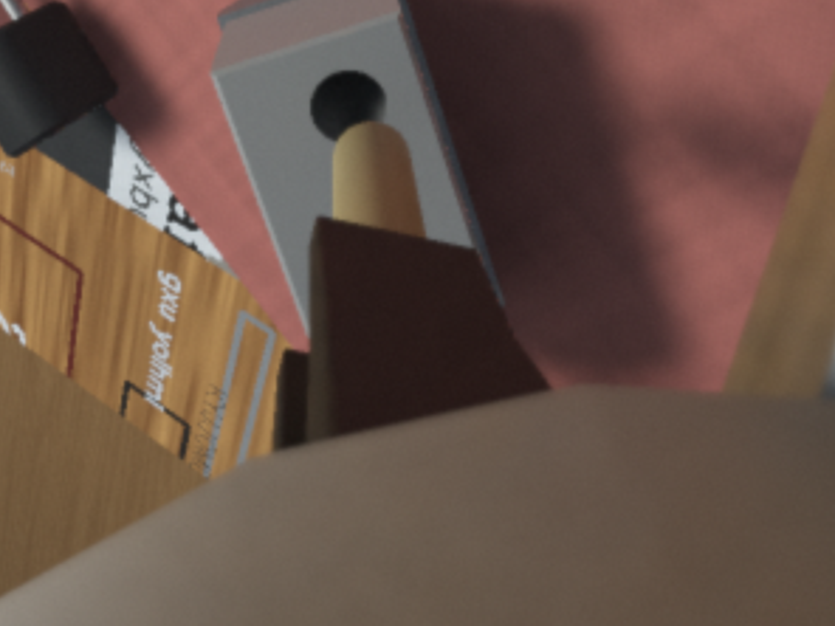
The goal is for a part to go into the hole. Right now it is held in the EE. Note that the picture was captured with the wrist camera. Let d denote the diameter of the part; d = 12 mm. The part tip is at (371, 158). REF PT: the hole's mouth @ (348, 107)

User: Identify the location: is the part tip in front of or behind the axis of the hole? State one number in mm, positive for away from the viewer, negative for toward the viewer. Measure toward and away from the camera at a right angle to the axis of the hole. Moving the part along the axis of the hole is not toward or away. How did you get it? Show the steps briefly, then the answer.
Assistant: Tip at (371, 158), hole at (348, 107)
Gap along the axis ≈ 11.0 mm
Pushed straight in, it lands at (368, 136)
Its miss has a component of 30.9 px away from the viewer
Scale that way ≈ 5.85 px/mm
Offset = 30.9 / 5.85 = 5.3 mm
So: +5.3

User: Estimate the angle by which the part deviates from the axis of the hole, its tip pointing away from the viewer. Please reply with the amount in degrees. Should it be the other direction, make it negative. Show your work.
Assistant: If it were straight, the part would be seen about 20° from end-on
It's seen about 18° from end-on
Its tail end leans 20 - 18 = 2° toward the viewer, so its tip points away from the viewer
So: +2

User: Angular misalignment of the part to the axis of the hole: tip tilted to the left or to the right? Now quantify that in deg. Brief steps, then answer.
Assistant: Tip at (371, 158)
20 mm back along its center line: (376, 204)
If it were straight, that would be at (378, 206)
The difference has a component of 1.8 px to the left
At about 7.22 px/mm, that's 1.8 / 7.22 = 0.2 mm
Its tail end leans asin(0.2 / 20) = 1° that way, so its tip points to the right
So: 1° right
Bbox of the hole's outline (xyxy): [310, 70, 387, 144]
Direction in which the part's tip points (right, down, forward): [0.02, -0.22, 0.97]
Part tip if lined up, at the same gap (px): (350, 128)
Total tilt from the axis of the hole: 1°
